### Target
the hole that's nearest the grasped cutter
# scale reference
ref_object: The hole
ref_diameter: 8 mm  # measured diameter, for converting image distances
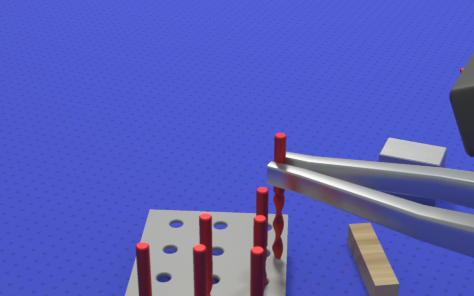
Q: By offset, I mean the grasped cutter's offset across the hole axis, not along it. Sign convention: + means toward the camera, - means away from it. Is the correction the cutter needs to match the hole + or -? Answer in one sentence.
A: The correction is -.

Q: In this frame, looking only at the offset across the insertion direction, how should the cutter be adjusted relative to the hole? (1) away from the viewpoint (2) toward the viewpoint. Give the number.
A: 1

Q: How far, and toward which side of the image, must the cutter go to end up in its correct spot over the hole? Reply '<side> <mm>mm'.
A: left 8.0mm
